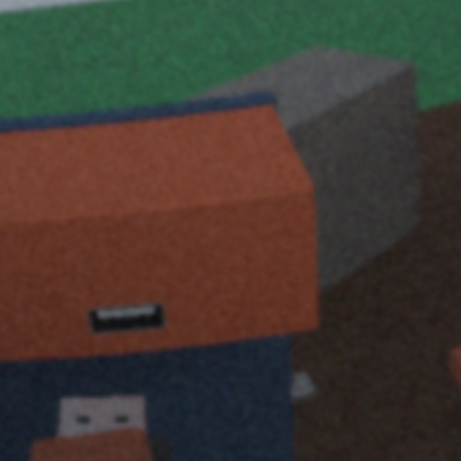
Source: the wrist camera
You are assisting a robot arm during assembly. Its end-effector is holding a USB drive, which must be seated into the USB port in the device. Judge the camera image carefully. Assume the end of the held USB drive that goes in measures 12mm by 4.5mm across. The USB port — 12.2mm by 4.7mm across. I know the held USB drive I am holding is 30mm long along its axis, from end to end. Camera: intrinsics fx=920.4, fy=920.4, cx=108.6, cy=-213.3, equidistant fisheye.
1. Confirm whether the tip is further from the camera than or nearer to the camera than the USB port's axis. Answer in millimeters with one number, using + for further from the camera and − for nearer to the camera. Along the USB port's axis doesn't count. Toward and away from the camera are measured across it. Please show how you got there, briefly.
Tip at x=102, y=408, USB port at x=127, y=318
Gap along the axis ≈ 26.0 mm
Pushed straight in, it lands at x=103, y=318
Its miss has a component of 1.1 px nearer to the camera
Scale that way ≈ 4.64 px/mm
Offset = 1.1 / 4.64 = 0.2 mm
Answer: -0.2
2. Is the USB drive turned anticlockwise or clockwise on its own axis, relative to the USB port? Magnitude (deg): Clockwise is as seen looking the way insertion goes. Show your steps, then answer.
Across its tip, its midline runs from x=61, y=408 to x=144, y=406
Matched to the USB port, that would run from x=62, y=410 to x=143, y=404
So it's rolled about 4° clockwise
Answer: Clockwise, 4 deg
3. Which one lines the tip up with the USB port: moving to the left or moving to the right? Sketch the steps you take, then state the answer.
Tip at x=102, y=408, USB port at x=127, y=318
Gap along the axis ≈ 26.0 mm
Pushed straight in, it lands at x=103, y=318
Its miss has a component of 23.2 px to the left
Scale that way ≈ 5.86 px/mm
Offset = 23.2 / 5.86 = 4.0 mm
Answer: Right
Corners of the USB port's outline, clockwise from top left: x=89, y=310, x=161, y=304, x=163, y=326, x=93, y=332
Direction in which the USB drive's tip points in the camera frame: [0.00, 0.00, 1.00]
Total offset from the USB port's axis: 4.0 mm
